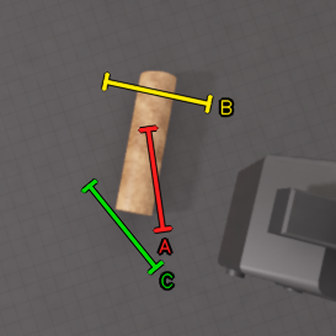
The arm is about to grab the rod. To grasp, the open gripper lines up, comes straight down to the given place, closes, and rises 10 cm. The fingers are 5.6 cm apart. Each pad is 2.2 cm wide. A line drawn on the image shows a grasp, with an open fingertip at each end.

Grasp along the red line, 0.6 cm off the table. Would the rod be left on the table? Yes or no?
Yes
